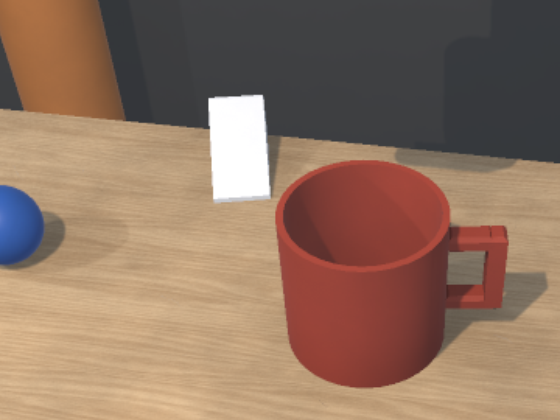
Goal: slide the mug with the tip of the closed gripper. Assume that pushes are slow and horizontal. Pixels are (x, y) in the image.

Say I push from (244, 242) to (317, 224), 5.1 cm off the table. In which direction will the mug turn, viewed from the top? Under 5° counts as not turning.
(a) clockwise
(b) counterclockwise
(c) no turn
a
